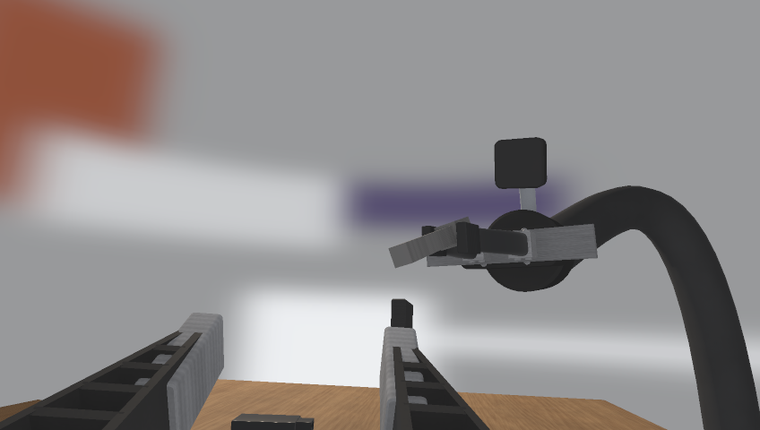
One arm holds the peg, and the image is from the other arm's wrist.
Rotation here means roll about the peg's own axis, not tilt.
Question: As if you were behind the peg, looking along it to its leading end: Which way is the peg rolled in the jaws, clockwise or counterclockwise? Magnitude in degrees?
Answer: Clockwise, 12°
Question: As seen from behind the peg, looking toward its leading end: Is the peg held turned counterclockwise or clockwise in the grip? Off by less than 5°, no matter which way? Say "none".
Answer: Clockwise
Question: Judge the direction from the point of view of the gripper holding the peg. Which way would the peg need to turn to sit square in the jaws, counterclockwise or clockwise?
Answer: Counterclockwise
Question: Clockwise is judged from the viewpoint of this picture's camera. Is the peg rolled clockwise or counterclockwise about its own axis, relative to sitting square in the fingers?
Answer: Counterclockwise
